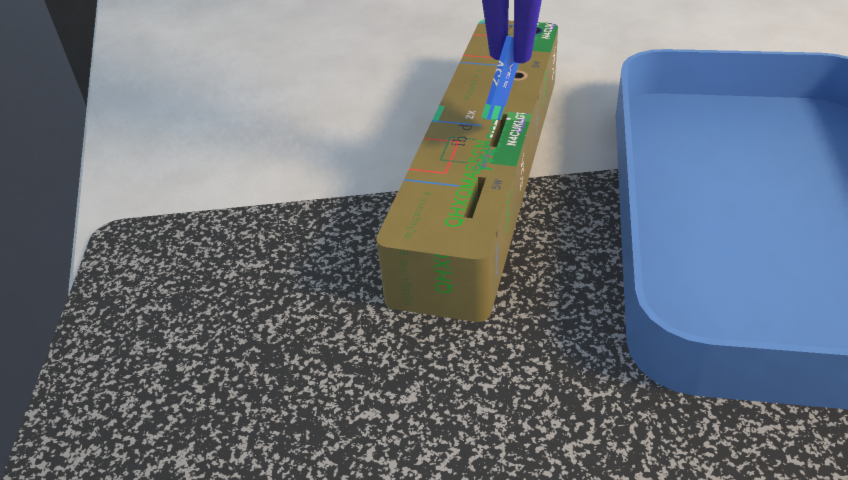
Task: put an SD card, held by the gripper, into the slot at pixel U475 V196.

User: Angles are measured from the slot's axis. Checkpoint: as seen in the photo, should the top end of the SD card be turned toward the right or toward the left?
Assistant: left
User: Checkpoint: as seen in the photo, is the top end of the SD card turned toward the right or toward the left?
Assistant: right
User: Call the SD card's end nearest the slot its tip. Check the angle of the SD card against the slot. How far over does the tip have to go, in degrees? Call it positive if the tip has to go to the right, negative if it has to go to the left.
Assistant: +18°
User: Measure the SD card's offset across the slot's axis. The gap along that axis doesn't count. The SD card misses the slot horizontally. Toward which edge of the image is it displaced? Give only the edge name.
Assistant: right
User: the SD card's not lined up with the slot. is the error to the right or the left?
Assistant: to the right
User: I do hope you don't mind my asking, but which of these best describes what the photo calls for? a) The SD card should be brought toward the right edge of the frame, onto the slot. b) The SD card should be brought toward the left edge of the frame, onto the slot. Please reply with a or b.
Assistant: b
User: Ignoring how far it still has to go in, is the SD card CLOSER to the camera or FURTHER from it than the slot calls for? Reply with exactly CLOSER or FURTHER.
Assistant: FURTHER
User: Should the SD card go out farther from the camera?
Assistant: No
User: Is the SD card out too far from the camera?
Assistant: Yes
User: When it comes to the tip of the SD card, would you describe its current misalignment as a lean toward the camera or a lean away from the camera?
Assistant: Toward
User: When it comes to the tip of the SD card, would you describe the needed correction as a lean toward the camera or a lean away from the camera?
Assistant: Away
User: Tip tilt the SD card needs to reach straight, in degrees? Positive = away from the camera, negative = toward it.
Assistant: +28°
